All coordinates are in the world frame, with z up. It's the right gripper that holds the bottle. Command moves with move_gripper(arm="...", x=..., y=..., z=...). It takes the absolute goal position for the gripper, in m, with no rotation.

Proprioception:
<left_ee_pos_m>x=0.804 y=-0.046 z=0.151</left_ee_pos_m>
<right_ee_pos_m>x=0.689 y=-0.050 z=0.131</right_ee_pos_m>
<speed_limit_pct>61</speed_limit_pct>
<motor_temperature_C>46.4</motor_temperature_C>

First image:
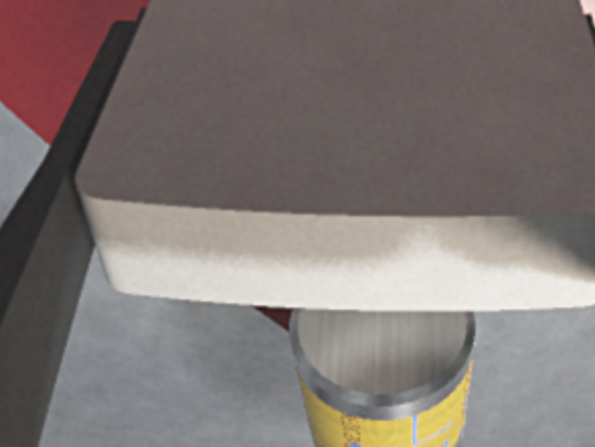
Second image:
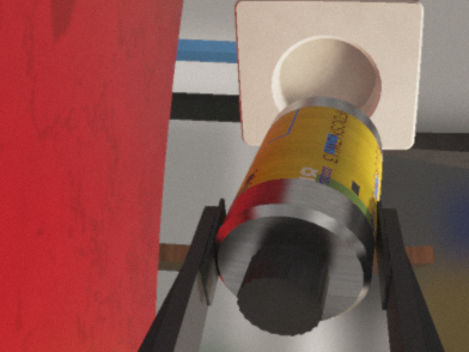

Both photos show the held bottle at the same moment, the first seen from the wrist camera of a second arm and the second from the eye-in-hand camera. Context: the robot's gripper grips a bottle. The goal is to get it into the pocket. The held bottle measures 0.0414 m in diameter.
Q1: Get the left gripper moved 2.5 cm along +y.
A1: move_gripper(arm="left", x=0.804, y=-0.021, z=0.151)
